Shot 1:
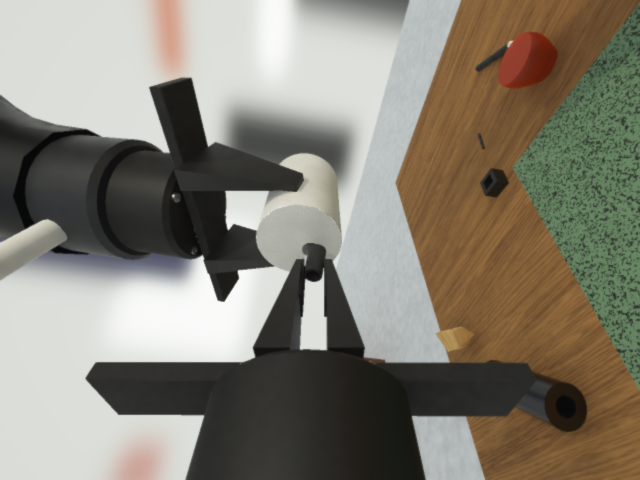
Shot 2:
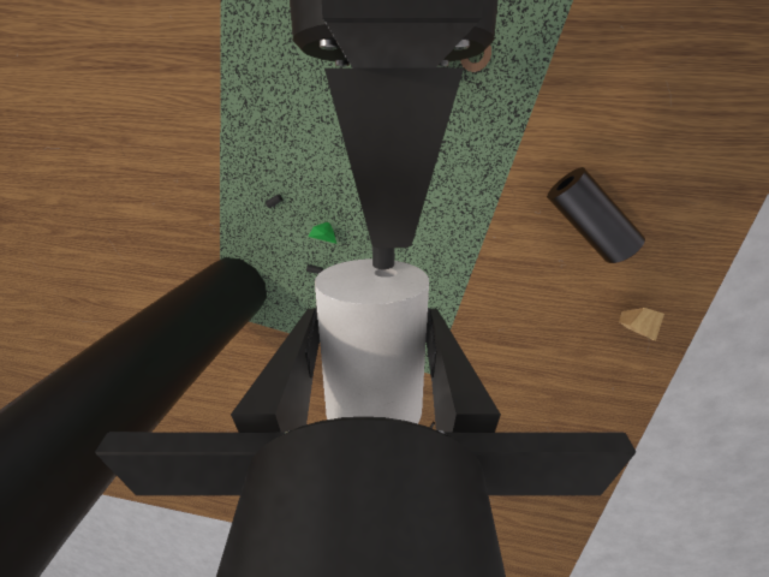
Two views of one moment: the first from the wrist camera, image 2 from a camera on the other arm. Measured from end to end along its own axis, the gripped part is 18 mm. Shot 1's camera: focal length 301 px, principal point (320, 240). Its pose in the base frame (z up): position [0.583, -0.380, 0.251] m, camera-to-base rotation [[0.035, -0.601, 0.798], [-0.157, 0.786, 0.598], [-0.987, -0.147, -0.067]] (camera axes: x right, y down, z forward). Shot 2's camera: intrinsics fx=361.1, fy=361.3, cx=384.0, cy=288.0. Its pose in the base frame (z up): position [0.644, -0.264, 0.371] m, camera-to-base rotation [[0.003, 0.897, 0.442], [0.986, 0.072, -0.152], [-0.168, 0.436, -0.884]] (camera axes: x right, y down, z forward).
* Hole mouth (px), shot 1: (310, 249)
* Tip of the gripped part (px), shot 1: (317, 251)
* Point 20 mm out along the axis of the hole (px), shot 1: (309, 277)
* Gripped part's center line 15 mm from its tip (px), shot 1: (313, 271)
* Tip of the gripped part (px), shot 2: (383, 264)
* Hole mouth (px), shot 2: (385, 272)
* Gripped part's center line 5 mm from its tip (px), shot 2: (383, 253)
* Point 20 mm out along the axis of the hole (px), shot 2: (385, 222)
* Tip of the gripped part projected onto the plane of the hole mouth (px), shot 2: (383, 269)
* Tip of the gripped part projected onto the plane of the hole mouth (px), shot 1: (317, 248)
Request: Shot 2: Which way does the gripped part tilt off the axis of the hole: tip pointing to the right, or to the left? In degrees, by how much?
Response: 0 degrees
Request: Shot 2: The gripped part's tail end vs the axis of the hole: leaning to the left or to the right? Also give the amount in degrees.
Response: 0 degrees
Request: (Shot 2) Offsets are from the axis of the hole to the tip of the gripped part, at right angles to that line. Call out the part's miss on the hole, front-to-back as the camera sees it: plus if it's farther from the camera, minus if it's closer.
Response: +4 mm
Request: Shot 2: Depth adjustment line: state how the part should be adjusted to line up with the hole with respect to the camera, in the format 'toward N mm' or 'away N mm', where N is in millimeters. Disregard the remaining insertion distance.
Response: toward 4 mm
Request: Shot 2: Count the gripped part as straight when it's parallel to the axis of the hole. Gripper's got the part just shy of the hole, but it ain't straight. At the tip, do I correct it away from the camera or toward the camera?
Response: Toward
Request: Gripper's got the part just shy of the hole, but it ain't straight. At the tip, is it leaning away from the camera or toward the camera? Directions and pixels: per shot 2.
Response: Away
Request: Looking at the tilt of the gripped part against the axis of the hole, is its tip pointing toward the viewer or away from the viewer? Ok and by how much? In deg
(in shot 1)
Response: 0 degrees
